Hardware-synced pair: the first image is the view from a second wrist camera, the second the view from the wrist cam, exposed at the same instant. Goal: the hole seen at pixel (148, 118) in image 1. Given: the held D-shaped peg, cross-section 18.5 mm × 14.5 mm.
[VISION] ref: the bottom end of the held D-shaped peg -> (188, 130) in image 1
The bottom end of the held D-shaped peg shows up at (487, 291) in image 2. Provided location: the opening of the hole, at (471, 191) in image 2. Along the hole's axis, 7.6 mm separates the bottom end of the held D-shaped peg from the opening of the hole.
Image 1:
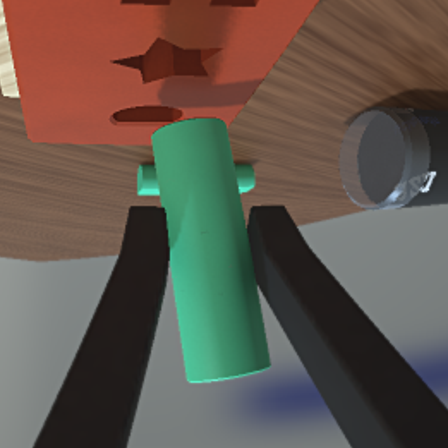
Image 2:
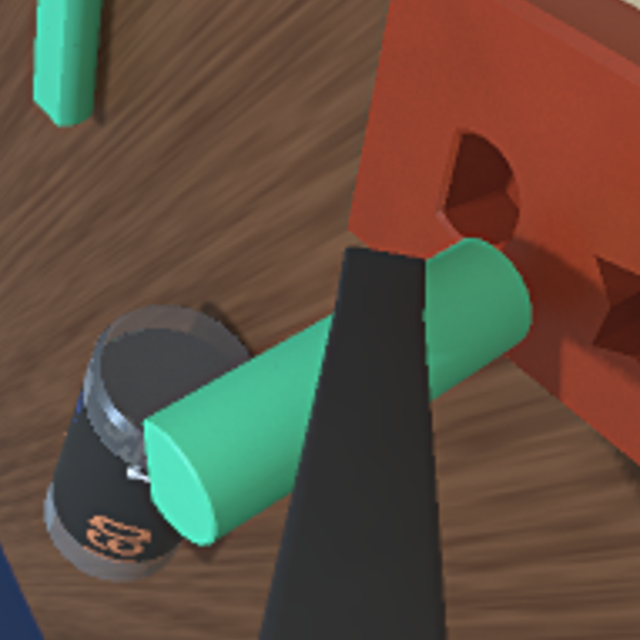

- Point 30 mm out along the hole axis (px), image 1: (151, 229)
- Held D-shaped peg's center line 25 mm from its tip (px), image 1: (205, 229)
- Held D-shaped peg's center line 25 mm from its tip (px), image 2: (369, 364)
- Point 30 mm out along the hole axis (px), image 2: (329, 247)
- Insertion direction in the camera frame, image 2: [0.76, -0.30, 0.58]
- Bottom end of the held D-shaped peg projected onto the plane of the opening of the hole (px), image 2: (519, 276)
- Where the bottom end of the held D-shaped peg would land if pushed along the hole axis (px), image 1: (186, 101)

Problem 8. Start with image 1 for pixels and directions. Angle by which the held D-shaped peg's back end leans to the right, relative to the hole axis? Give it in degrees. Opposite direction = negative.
6.3

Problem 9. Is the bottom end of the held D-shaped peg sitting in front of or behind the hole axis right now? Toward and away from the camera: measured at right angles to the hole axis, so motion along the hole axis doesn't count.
In front

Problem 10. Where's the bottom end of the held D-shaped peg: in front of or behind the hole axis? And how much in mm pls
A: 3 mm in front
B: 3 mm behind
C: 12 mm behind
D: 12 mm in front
D

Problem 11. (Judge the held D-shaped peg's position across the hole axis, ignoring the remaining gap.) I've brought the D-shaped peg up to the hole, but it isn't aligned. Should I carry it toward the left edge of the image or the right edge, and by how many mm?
The left edge, 10 mm

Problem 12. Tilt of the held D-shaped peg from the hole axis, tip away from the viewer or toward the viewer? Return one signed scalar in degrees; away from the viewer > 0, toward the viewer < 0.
0.7

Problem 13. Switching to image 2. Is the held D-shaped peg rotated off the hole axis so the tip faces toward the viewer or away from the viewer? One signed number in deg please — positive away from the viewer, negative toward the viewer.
-3.5

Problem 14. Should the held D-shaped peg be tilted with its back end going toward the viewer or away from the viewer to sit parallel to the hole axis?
Toward
